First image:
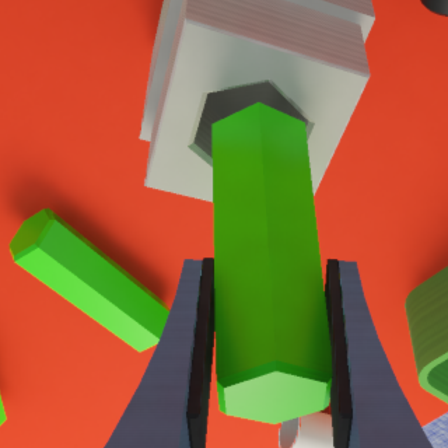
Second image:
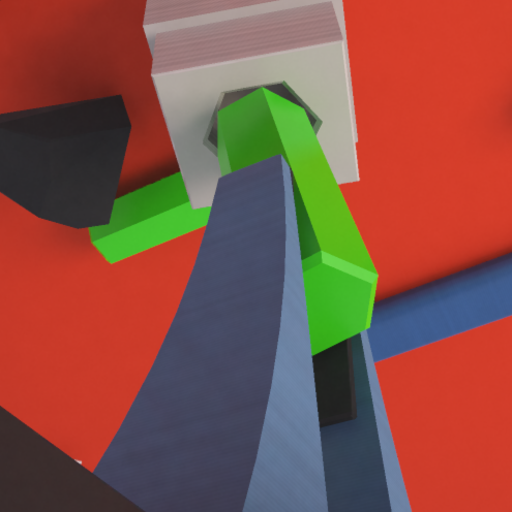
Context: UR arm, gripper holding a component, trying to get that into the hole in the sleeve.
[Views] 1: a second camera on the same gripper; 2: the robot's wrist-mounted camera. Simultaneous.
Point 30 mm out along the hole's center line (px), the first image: (251, 259)
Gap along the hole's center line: 1 mm
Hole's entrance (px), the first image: (250, 135)
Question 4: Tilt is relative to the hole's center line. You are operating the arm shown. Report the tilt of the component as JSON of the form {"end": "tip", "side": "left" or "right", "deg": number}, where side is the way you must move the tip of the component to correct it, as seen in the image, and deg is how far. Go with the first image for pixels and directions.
{"end": "tip", "side": "right", "deg": 2}
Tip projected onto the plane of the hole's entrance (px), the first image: (258, 135)
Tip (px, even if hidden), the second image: (259, 130)
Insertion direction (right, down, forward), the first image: [-0.05, -0.77, 0.64]
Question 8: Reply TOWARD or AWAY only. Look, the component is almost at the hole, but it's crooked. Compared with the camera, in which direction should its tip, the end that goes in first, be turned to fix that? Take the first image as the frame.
AWAY
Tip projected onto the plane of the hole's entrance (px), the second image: (259, 126)
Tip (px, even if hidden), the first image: (258, 139)
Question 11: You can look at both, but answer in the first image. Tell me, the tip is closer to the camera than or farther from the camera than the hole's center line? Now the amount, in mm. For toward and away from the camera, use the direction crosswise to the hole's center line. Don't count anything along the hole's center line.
0 mm
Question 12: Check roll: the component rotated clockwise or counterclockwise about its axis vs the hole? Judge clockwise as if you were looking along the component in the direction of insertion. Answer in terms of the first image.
Counterclockwise
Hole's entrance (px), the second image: (262, 132)
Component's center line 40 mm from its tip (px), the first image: (271, 339)
